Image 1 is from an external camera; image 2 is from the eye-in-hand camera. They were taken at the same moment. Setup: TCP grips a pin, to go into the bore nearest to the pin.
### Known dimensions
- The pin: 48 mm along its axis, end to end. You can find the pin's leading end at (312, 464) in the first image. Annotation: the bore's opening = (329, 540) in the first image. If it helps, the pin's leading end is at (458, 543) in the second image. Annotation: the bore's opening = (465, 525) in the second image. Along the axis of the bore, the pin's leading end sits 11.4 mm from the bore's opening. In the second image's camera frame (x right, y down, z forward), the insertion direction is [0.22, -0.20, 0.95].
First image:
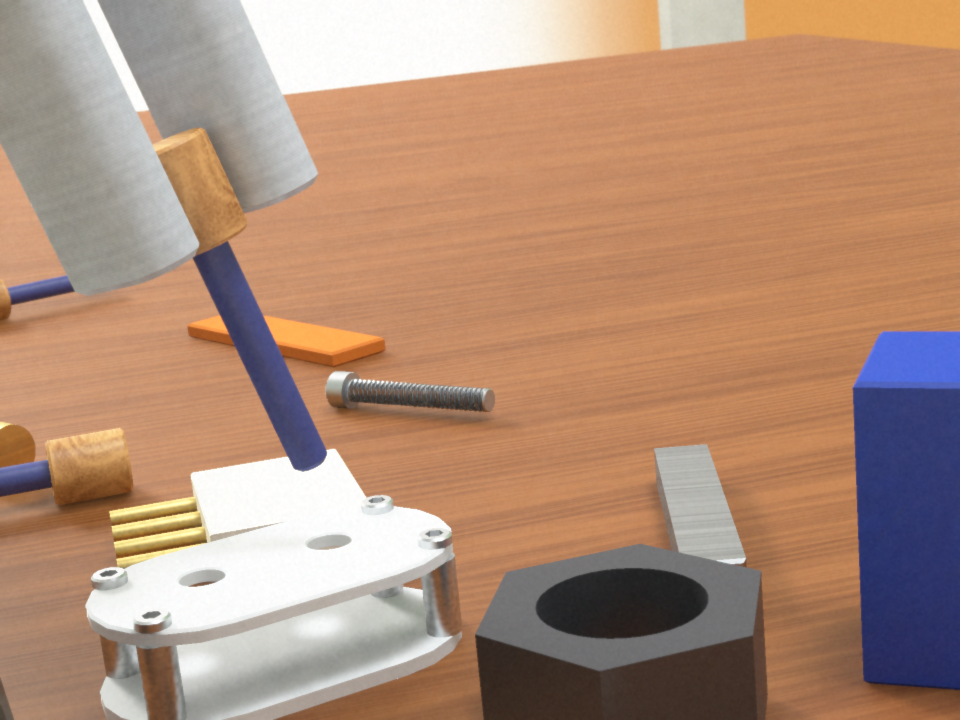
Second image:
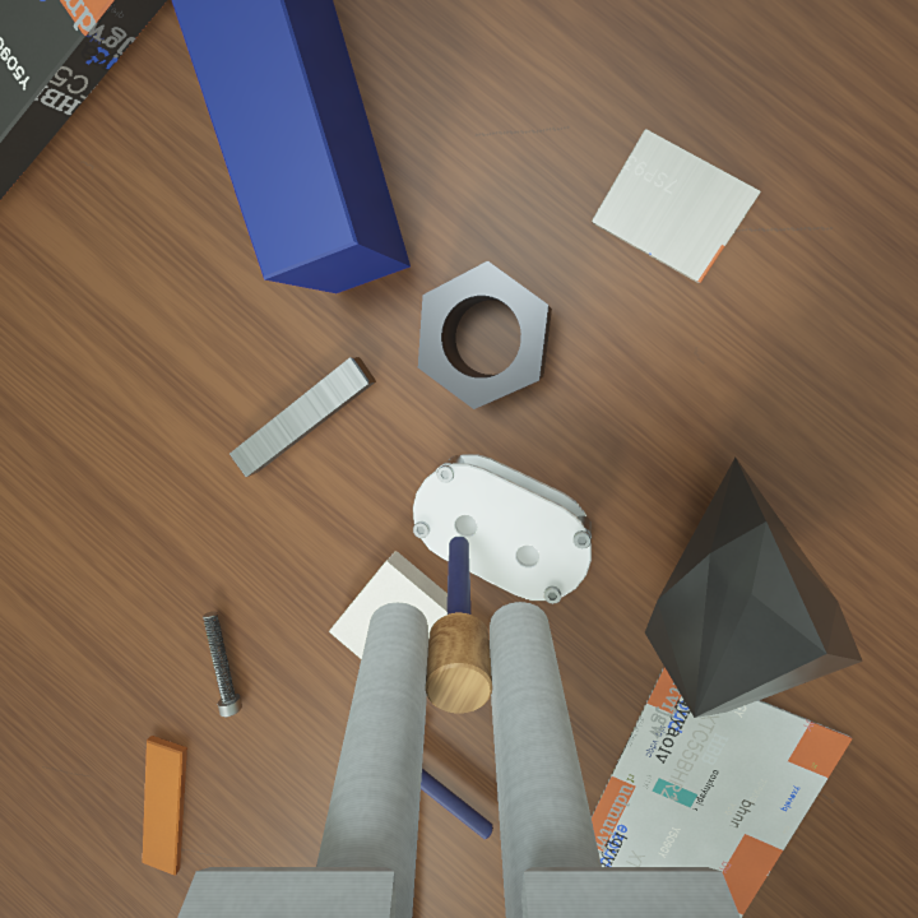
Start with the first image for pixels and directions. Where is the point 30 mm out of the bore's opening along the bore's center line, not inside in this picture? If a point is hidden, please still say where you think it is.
(303, 334)
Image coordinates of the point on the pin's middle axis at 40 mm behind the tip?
(188, 203)
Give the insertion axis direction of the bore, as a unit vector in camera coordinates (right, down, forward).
[0.09, 0.96, 0.26]
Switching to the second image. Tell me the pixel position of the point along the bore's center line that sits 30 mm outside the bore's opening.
(438, 568)
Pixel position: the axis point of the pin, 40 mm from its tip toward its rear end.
(458, 656)
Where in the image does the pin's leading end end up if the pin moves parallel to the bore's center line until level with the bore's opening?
(467, 528)
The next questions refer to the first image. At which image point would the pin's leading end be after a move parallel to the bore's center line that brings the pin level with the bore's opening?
(322, 541)
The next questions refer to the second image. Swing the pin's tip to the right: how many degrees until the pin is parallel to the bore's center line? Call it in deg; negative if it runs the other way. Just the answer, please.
+12
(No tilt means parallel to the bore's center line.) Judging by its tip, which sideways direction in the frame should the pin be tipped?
Right
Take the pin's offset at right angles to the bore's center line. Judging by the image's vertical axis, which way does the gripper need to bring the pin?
Up
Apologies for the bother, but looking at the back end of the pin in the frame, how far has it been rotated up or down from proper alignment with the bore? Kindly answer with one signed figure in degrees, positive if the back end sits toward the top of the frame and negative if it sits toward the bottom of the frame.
-12°
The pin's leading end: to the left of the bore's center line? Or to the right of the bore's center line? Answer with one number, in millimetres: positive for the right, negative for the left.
+0.6
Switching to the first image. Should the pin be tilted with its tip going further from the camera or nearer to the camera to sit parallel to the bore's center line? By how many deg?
0°
